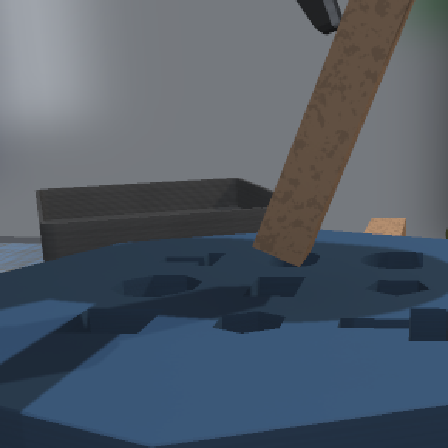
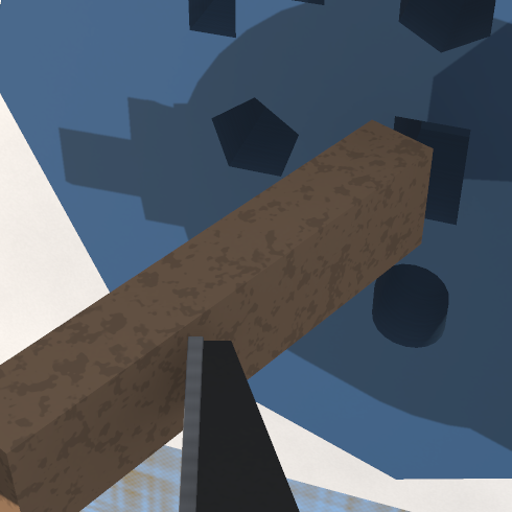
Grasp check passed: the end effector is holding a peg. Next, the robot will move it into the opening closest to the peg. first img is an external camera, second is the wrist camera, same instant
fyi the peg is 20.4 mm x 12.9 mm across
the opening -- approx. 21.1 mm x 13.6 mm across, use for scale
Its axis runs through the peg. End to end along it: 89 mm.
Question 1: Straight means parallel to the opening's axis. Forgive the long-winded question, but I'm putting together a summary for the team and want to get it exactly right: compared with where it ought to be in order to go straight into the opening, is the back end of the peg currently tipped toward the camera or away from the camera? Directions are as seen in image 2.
Away

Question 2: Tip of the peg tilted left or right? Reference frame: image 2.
Right

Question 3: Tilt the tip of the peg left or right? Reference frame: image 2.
Left

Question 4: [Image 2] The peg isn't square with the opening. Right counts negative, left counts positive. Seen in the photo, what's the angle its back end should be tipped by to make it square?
-23°

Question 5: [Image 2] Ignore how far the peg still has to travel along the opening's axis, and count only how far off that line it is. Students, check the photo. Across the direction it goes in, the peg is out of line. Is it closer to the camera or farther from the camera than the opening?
Closer

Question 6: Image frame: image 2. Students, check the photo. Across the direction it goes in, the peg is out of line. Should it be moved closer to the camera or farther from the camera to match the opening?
Farther

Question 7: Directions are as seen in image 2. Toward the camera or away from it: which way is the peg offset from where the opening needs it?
Toward

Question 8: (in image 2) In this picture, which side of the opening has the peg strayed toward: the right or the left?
It has strayed toward the left.
